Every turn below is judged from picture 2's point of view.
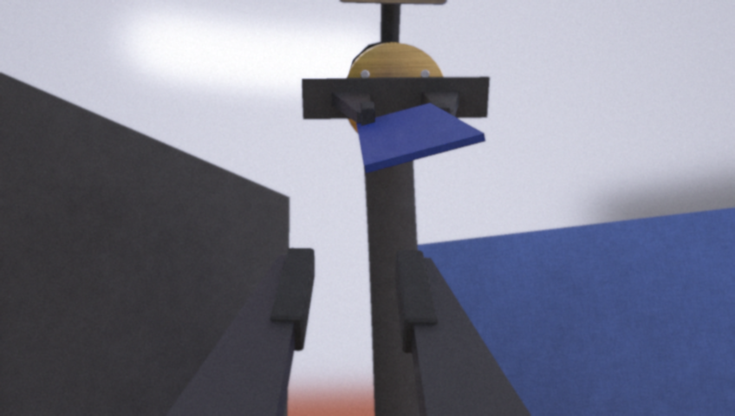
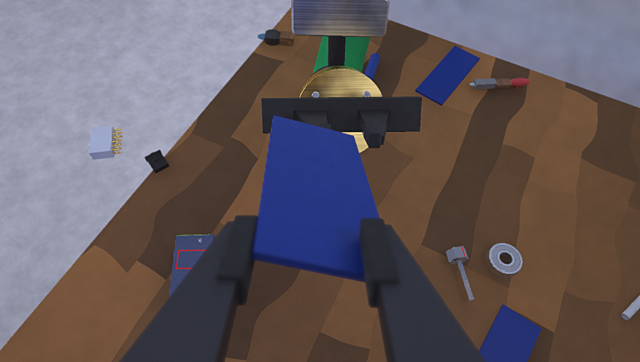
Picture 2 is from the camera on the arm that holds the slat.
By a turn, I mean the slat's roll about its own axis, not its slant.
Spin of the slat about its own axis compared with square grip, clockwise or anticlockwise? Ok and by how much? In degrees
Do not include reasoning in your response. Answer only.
14.2 degrees clockwise
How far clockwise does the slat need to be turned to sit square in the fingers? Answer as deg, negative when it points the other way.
-14.2
